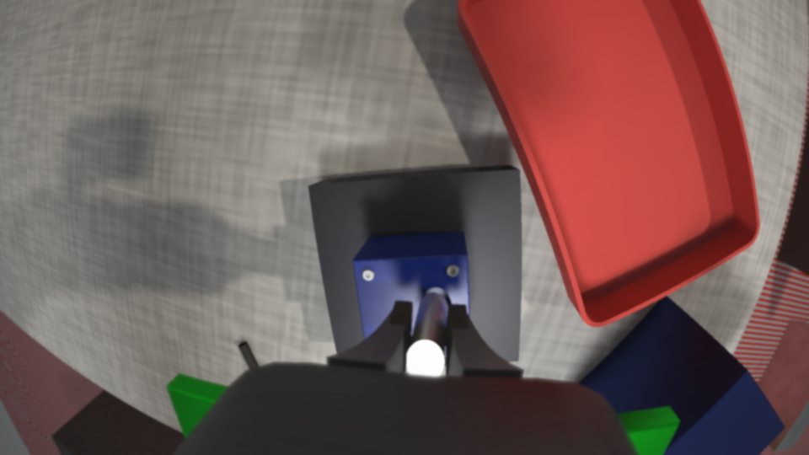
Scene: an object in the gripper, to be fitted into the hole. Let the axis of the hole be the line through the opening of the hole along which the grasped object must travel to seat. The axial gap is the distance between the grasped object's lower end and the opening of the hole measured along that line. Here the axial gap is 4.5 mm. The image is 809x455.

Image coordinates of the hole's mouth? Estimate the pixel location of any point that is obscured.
(436, 308)
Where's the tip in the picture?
(433, 311)
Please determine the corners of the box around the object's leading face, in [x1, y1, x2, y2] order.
[418, 292, 448, 329]
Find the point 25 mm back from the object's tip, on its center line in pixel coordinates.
(426, 353)
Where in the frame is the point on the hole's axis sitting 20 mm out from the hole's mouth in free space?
(434, 336)
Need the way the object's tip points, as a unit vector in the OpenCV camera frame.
[0.15, -0.30, 0.94]
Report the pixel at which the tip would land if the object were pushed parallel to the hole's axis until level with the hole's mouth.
(433, 305)
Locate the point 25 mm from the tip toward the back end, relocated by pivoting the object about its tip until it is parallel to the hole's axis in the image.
(429, 350)
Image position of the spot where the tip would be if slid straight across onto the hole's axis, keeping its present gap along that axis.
(436, 313)
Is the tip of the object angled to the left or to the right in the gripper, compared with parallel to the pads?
Right
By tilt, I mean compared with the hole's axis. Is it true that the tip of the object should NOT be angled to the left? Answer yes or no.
no
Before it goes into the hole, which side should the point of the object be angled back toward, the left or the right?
It should be angled back toward the left.
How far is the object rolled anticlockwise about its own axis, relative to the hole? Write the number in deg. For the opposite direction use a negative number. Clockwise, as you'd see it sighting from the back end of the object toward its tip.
-7
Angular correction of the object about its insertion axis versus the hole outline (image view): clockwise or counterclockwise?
counterclockwise
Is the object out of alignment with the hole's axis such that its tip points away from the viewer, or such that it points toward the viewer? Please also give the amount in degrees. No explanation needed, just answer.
Toward, 3 deg
